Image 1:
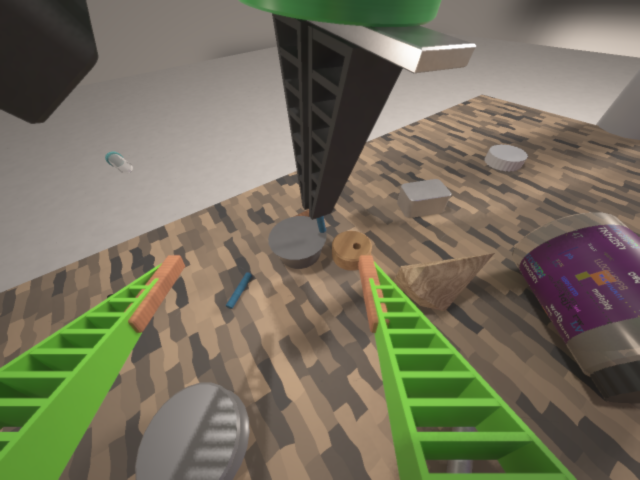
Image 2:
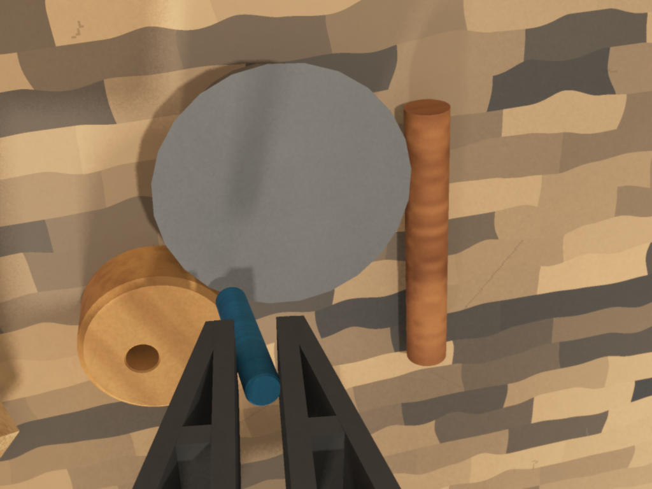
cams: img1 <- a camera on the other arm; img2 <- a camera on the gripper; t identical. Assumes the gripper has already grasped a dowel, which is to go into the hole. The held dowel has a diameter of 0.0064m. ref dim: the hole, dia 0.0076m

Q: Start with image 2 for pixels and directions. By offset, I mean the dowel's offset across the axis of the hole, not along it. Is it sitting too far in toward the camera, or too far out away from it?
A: Too far in toward the camera
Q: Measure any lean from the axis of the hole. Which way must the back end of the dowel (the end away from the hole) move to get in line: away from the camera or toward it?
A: Away from the camera
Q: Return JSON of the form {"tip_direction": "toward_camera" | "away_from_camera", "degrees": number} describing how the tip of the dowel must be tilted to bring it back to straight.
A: {"tip_direction": "toward_camera", "degrees": 5}
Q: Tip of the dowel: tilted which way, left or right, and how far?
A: 4° to the left
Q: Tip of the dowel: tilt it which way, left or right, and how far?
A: 4° to the right
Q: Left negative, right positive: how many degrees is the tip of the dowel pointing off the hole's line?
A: -4°
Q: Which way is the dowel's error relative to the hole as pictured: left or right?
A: Right
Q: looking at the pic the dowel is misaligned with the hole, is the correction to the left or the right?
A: to the left
